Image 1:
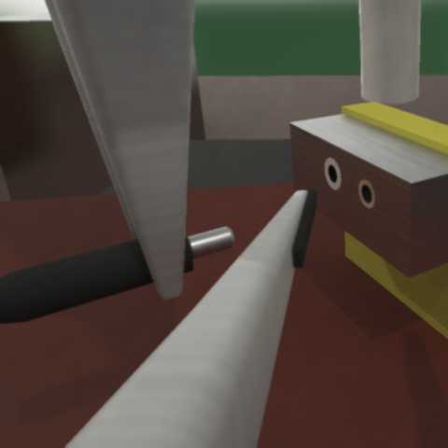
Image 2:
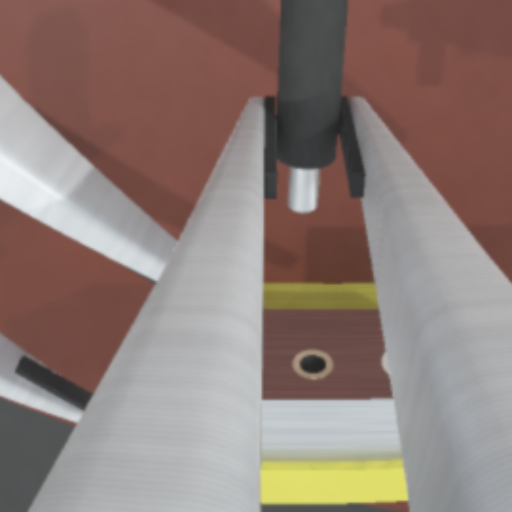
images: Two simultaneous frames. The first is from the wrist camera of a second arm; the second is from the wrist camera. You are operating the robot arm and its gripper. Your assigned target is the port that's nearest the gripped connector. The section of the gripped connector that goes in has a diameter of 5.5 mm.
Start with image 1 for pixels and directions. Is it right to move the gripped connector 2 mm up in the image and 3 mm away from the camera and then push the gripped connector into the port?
Yes. It's already straight, so go ahead.
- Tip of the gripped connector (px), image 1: (232, 236)
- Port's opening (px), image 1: (366, 193)
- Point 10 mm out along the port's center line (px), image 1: (337, 201)
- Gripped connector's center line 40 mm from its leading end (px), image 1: (44, 289)
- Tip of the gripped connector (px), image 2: (302, 207)
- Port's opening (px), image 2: (312, 364)
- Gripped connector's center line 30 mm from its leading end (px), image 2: (311, 51)
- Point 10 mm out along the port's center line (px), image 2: (315, 332)
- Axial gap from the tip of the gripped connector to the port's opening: 42 mm
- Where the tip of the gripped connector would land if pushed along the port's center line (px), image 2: (295, 364)
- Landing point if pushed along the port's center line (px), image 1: (373, 197)

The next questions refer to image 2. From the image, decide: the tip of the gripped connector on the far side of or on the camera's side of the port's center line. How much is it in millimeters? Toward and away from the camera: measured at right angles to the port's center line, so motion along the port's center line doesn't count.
0 mm

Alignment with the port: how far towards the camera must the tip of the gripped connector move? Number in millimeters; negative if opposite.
0

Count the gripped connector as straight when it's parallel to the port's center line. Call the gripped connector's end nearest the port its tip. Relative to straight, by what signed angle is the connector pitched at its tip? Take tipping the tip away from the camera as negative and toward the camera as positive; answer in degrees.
+2°

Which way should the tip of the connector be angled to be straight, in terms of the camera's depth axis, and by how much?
Away from the camera, 2°
